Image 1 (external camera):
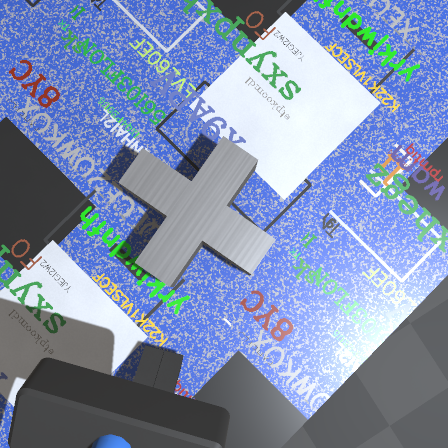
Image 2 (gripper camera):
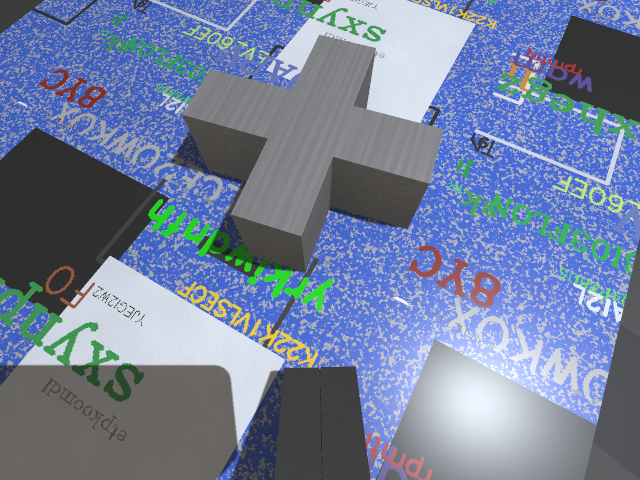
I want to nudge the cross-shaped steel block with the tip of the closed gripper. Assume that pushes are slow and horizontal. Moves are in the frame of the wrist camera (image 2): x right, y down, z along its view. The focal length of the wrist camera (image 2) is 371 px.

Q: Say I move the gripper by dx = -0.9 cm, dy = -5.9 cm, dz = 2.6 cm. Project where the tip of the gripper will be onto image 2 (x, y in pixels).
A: (296, 194)

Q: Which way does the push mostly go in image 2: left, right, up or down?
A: up

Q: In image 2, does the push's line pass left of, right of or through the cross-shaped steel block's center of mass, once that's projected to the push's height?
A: Left of it

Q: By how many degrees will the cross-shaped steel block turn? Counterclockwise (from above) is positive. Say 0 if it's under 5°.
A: -11

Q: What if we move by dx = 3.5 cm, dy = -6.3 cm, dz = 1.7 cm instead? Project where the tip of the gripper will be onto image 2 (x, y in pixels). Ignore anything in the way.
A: (419, 182)
